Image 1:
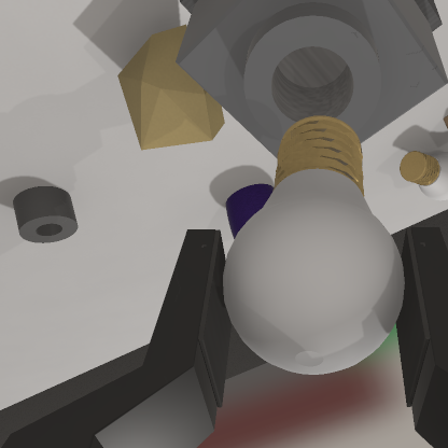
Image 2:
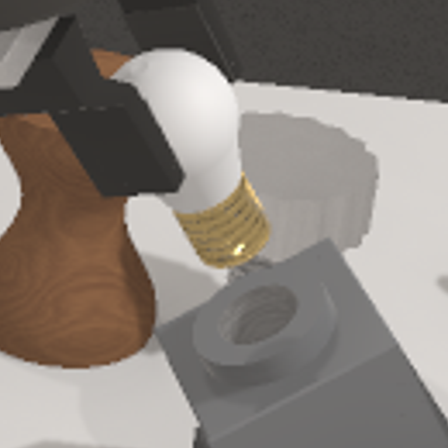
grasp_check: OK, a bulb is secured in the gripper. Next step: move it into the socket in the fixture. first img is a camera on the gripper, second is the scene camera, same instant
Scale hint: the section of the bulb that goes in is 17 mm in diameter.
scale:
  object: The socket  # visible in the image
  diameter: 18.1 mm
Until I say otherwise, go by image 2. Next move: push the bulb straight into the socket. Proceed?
No. Tilt the bulb's rear end 3° to the far side, pivoting on its leading end. Move the bulb 3 mm left. Then guide it straight in.
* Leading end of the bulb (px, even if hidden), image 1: (320, 151)
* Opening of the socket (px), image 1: (312, 88)
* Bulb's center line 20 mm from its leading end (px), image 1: (316, 218)
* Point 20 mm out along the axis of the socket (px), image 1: (312, 140)
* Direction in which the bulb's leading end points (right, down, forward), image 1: [0.06, -0.78, 0.63]
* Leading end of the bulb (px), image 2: (235, 241)
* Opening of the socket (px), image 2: (257, 314)
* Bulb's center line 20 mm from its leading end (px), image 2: (197, 173)
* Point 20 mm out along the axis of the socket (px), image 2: (221, 246)
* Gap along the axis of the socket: 20 mm
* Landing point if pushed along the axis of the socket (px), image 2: (271, 309)
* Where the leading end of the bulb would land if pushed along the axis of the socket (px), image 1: (319, 99)
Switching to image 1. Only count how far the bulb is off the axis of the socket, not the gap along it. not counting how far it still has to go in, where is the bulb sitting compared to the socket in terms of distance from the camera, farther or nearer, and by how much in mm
farther, 3 mm
